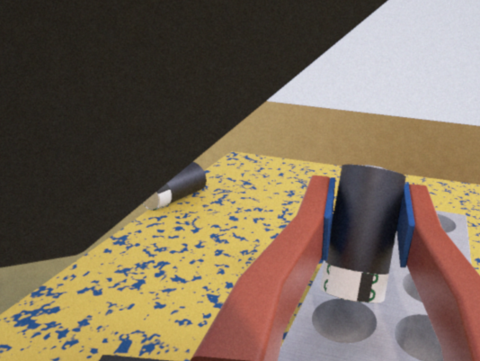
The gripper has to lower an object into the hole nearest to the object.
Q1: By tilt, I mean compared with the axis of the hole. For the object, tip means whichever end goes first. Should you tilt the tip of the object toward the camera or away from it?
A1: away

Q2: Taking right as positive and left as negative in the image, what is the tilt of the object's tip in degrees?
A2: -4°

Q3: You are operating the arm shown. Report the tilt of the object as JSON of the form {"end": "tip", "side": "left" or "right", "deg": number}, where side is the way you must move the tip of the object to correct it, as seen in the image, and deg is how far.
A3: {"end": "tip", "side": "right", "deg": 4}

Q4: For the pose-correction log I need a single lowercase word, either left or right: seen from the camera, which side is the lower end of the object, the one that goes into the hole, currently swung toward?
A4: left

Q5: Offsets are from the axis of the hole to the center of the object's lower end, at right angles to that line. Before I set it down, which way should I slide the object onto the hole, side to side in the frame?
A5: Left

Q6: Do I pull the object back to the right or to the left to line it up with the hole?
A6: left
